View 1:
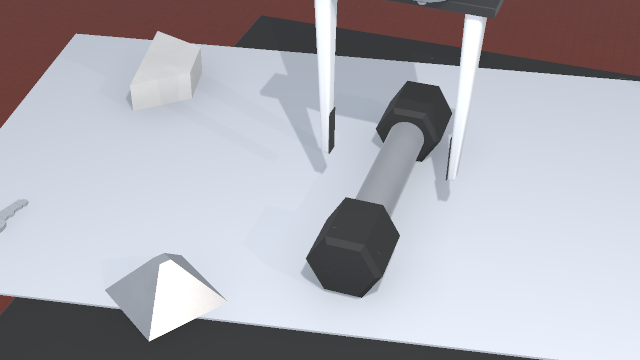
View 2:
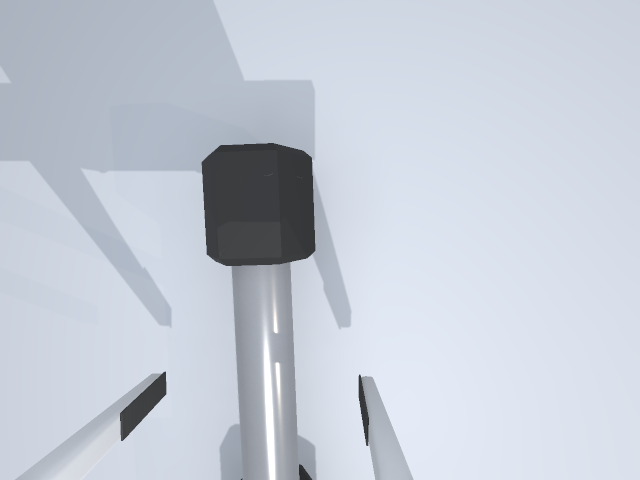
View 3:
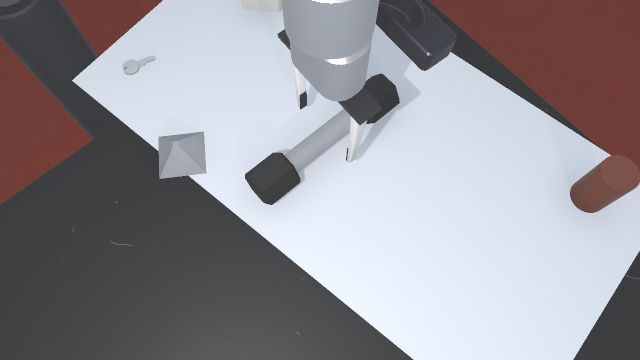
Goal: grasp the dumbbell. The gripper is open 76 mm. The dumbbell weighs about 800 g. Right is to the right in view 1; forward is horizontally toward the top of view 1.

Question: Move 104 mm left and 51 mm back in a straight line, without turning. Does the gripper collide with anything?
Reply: Yes.
